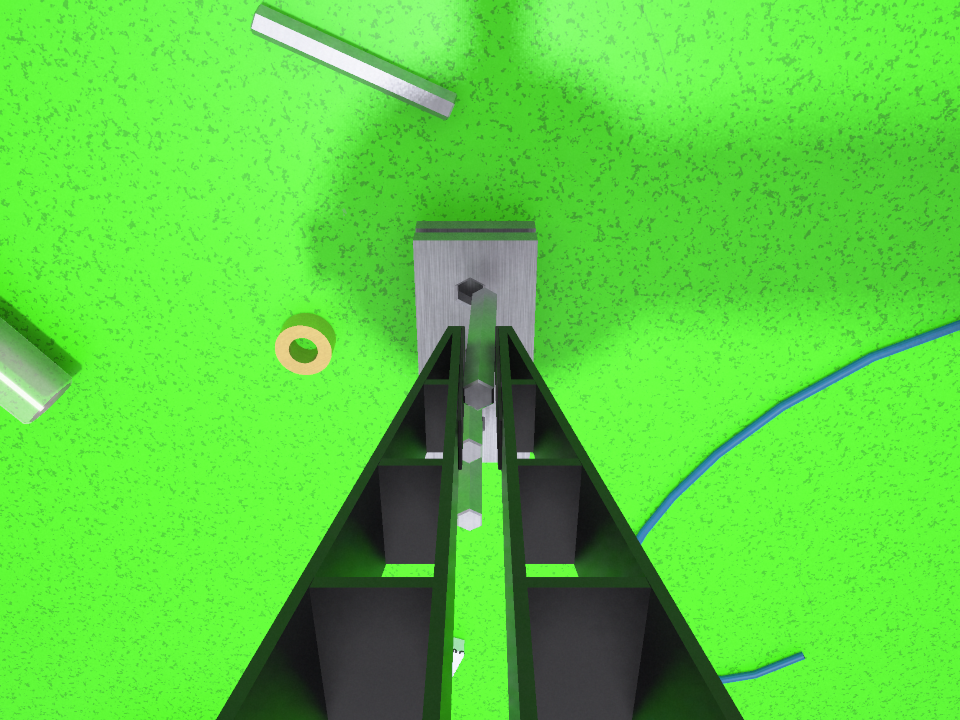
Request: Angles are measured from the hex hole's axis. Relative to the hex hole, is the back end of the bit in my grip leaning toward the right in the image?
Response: No
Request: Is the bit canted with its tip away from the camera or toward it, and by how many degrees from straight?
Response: Tip away from the camera, 3°
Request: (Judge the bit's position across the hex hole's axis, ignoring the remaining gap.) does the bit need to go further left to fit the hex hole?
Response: yes
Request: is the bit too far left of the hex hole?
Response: no
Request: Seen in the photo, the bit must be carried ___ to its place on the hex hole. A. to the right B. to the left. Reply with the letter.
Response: B
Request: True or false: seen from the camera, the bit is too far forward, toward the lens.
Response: True
